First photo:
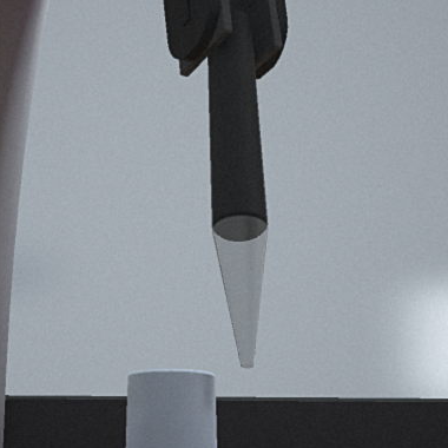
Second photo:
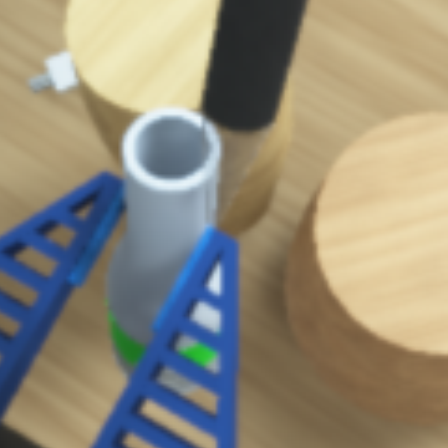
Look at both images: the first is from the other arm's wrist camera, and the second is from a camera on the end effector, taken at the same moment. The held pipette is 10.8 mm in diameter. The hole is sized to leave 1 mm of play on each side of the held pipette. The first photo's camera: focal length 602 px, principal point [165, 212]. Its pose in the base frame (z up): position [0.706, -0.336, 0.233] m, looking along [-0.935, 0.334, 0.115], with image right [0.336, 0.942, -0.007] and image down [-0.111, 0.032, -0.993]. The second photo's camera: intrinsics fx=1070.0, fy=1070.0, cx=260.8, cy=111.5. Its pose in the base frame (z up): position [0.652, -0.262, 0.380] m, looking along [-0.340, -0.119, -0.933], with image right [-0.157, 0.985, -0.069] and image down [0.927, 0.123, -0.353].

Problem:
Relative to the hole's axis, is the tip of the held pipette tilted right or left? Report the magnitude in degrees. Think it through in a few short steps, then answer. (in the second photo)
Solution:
Tip at [212, 222]
30 mm back along its center line: [242, 91]
If it were straight, that would be at [221, 115]
The difference has a component of 21.3 px right
At about 7.44 px/mm, that's 21.3 / 7.44 = 2.9 mm
Its rear end leans asin(2.9 / 30) = 6° that way, so its tip points left
Answer: Left, 6°
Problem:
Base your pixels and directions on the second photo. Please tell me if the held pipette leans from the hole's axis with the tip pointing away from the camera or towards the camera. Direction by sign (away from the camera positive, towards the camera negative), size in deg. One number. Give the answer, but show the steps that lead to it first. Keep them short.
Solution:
If it were straight, the held pipette would be seen about 28° from end-on
It's seen about 37° from end-on
Its rear end leans 37 - 28 = 9° away from the camera, so its tip points towards the camera
Answer: -9
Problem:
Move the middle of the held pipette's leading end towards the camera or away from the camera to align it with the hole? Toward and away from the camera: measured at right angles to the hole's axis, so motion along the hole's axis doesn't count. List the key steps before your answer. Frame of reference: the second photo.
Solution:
The second photo: tip at [212, 222], hole at [171, 147]
The first photo: tip at [247, 366], hole at [171, 374]
Let g be the gap along the axis, d the offset away from the second photo's camera, and s the offset to the right in the second photo
s ≈ 7.0 mm
In the second photo it looks -11.7 mm out along the axis: 0.53 g + 0.85 d - 0.03 s = -11.7
In the first photo it looks 1.4 mm out along the axis: 0.99 g - 0.11 d - 0.06 s = 1.4
Solving: g = 0.3 mm, d = -13.7 mm
Answer: Away
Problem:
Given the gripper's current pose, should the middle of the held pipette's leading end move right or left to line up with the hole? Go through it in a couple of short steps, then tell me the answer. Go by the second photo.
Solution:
Tip at [212, 222], hole at [171, 147]
Gap along the axis ≈ 0.3 mm
Pushed straight in, it lands at [212, 223]
Its miss has a component of 44.0 px right
Scale that way ≈ 6.27 px/mm
Offset = 44.0 / 6.27 = 7.0 mm
Answer: Left
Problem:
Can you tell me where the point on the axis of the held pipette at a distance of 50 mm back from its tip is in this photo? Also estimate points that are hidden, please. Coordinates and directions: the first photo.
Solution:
[234, 136]
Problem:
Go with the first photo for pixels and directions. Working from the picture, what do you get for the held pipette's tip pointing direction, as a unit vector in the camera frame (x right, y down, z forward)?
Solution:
[-0.02, 0.85, -0.53]
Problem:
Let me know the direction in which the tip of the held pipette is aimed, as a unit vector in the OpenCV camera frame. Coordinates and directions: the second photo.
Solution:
[-0.17, 0.67, 0.73]
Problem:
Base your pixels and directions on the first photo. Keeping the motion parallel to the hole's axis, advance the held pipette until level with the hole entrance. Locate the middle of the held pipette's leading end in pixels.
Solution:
[247, 368]
